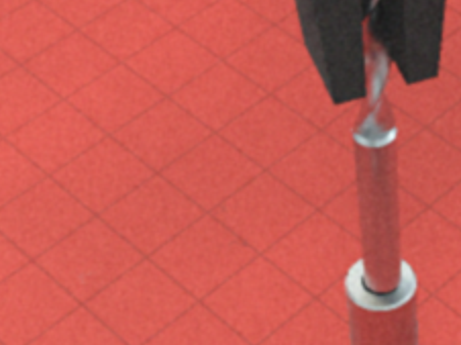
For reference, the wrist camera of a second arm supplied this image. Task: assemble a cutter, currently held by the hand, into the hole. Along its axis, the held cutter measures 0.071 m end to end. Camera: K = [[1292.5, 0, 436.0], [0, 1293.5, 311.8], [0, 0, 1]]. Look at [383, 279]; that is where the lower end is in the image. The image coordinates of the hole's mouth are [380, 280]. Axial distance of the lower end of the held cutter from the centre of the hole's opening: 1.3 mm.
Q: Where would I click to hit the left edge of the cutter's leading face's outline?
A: [367, 279]
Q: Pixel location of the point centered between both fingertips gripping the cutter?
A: [370, 60]
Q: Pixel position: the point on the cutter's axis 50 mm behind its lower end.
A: [367, 18]
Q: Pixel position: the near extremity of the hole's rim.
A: [381, 295]
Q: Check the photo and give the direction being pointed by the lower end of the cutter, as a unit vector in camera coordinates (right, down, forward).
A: [0.00, 0.59, 0.80]
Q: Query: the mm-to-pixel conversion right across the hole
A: 6.7
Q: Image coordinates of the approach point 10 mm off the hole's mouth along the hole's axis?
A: [378, 237]
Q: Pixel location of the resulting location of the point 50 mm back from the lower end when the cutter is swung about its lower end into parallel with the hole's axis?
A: [367, 18]
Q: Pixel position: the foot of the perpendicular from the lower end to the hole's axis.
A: [380, 274]
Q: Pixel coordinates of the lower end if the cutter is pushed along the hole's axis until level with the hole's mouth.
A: [383, 284]
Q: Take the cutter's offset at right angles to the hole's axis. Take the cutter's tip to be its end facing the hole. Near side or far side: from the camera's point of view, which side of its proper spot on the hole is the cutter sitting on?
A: Near side
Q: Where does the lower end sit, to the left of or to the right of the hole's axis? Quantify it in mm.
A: Right, 0.4 mm
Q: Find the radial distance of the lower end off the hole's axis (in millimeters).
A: 0.9 mm
